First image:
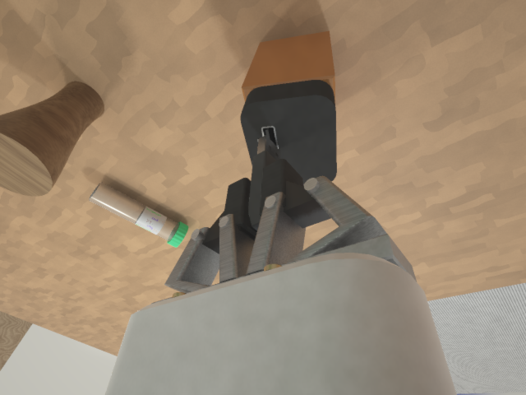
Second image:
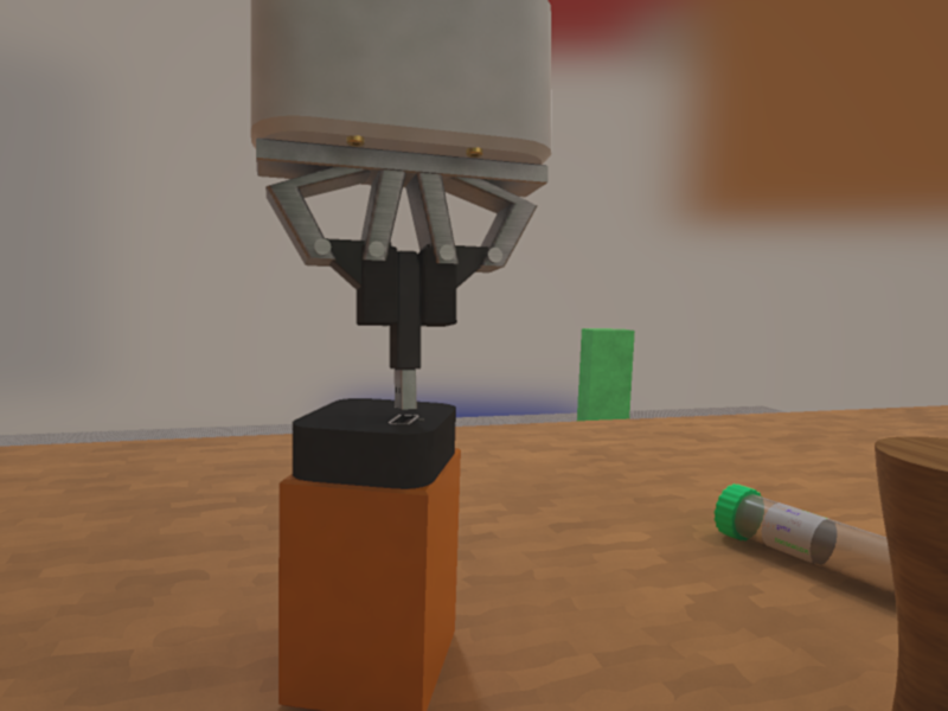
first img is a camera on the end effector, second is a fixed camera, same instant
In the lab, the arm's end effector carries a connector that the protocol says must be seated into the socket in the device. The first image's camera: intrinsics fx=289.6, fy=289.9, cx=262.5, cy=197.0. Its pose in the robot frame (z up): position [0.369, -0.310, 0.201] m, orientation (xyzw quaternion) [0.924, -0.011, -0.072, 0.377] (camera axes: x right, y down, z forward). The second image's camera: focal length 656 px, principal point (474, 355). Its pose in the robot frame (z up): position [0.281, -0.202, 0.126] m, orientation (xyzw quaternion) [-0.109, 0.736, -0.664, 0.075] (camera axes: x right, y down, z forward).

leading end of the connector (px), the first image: (269, 145)
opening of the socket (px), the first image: (270, 139)
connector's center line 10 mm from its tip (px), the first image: (269, 159)
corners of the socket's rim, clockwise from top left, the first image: (262, 128), (273, 127), (277, 149), (267, 150)
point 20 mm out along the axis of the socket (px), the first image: (265, 165)
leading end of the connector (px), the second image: (405, 408)
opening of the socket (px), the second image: (404, 419)
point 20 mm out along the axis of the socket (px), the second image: (405, 353)
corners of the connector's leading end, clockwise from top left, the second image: (394, 407), (408, 407), (416, 409), (401, 410)
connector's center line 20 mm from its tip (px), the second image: (404, 343)
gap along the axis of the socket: 3.1 mm
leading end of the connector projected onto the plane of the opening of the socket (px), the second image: (404, 418)
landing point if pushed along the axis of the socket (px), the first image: (270, 141)
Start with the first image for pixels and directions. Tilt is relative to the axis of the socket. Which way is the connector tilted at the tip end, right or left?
Left
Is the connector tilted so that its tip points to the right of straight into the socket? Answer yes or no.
no
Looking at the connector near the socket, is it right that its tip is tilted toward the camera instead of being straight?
Yes
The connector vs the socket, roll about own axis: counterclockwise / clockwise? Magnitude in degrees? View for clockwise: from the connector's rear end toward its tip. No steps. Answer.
26 degrees counterclockwise
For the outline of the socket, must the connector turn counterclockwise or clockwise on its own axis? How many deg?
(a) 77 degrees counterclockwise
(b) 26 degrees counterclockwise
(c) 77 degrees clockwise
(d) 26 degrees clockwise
d
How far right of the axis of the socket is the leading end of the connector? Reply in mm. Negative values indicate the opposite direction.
0.4
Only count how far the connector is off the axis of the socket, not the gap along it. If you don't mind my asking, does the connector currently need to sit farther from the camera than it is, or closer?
closer
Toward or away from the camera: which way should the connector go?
Toward the camera
